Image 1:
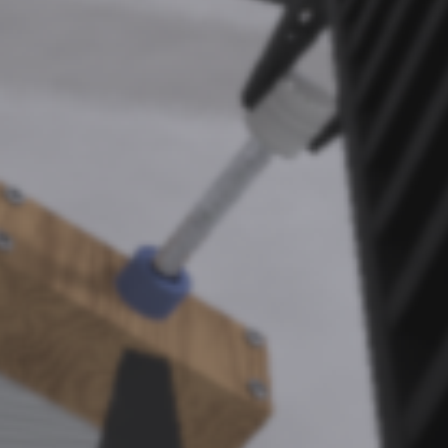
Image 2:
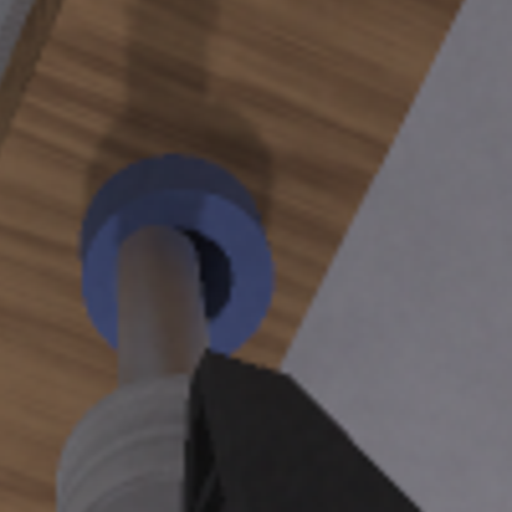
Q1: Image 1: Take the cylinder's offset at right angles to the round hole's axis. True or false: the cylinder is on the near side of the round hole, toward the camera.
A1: True
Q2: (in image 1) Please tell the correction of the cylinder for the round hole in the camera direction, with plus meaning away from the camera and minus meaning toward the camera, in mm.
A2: +3.3 mm
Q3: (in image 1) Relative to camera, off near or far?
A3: Near
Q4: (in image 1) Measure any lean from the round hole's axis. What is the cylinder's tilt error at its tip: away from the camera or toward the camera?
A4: The tip is off by 2° away from the camera.
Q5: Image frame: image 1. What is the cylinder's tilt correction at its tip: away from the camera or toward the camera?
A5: The tip needs 2° toward the camera.
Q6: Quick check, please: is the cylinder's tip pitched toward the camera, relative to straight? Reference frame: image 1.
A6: No
